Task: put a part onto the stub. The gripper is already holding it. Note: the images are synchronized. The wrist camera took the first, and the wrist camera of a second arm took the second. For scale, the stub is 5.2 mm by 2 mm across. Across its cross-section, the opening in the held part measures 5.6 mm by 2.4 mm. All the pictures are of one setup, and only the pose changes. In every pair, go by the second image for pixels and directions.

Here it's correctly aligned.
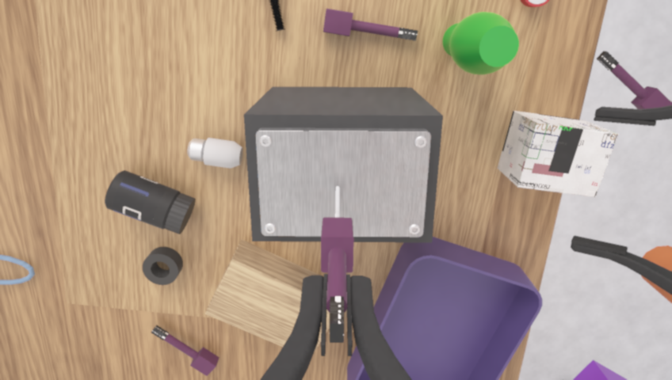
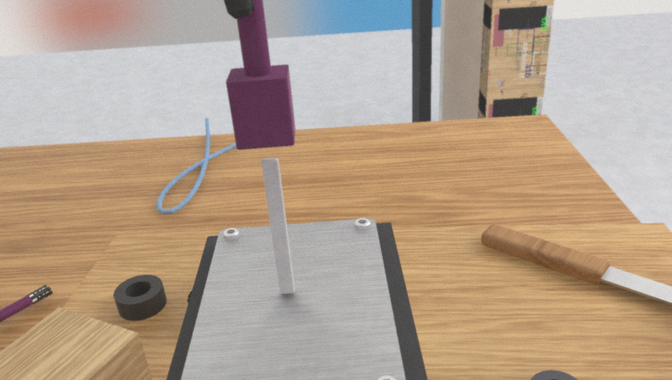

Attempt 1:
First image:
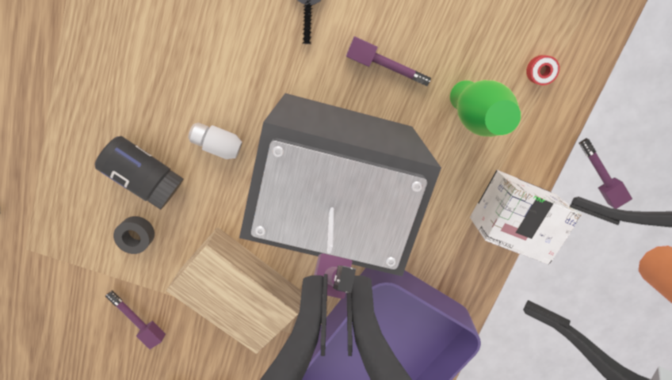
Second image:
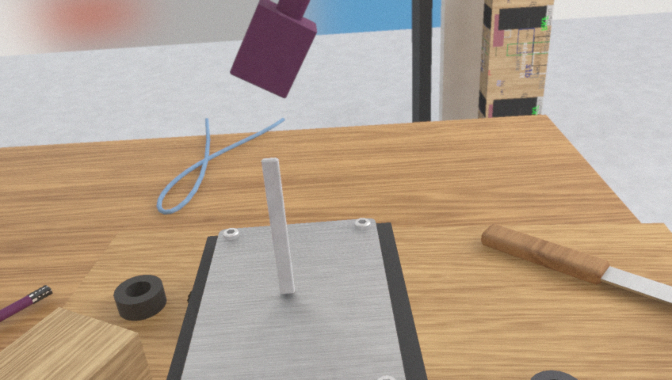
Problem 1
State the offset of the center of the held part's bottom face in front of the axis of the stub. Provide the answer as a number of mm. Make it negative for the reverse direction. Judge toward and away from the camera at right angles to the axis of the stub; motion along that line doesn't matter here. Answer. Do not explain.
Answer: 0.0
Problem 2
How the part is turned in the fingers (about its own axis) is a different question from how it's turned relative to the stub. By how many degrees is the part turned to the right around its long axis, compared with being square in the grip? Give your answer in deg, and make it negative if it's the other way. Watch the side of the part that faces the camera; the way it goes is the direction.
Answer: -12.0
